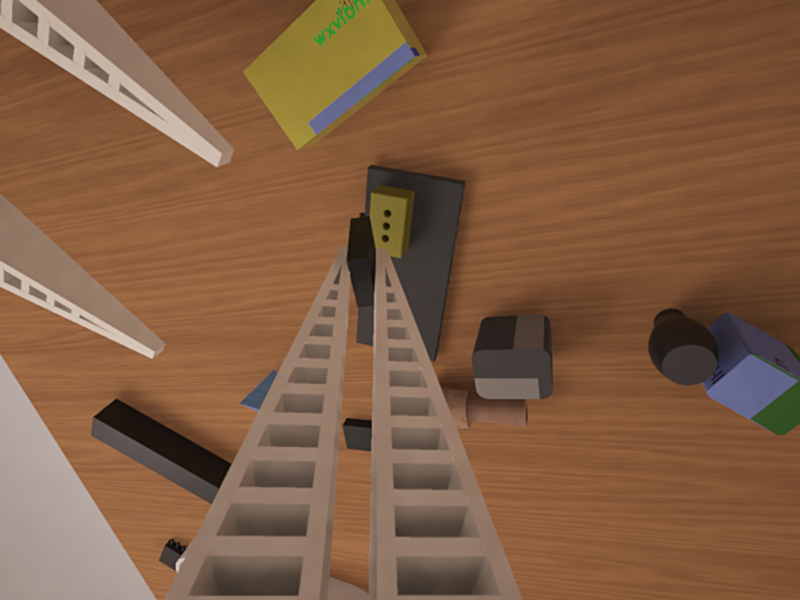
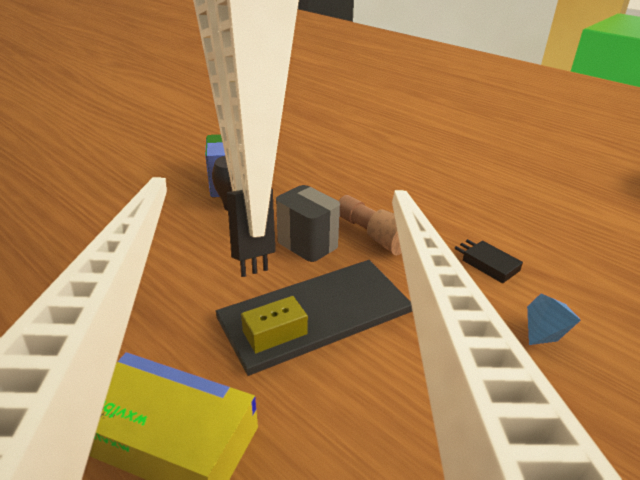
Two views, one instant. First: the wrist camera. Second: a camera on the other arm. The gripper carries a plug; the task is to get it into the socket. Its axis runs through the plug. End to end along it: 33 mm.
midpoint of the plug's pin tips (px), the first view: (365, 228)
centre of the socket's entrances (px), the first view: (386, 226)
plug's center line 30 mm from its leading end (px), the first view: (362, 279)
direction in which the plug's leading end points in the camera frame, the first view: [-0.04, -0.60, 0.80]
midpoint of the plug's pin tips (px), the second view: (254, 273)
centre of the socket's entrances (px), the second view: (274, 313)
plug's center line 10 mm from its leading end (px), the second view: (253, 248)
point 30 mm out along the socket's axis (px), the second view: (271, 257)
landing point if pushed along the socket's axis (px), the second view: (258, 320)
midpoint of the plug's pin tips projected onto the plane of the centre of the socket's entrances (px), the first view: (387, 207)
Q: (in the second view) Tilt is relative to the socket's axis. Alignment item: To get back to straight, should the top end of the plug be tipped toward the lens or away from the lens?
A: The top end should be tipped 20° toward the lens.
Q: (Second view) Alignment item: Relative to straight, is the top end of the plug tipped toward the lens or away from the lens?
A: The top end is tipped 20° away from the lens.
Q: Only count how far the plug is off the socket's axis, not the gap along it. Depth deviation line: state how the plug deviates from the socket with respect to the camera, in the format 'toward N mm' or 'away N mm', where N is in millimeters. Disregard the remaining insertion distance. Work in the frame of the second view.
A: toward 3 mm
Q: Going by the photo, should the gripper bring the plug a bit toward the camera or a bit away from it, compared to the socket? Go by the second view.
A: A bit away from the camera, 3 mm.
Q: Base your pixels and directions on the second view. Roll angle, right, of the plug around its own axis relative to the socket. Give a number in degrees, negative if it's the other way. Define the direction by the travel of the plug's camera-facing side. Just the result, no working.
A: 12
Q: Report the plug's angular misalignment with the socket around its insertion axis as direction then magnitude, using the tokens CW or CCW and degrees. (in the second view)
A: CCW 12
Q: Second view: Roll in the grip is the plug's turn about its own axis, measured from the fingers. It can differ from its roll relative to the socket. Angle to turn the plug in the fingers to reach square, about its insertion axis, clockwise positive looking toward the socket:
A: +12°
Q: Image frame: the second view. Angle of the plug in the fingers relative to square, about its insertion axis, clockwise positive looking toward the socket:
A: -12°
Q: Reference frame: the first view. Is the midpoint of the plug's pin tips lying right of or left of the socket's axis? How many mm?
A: 0 mm
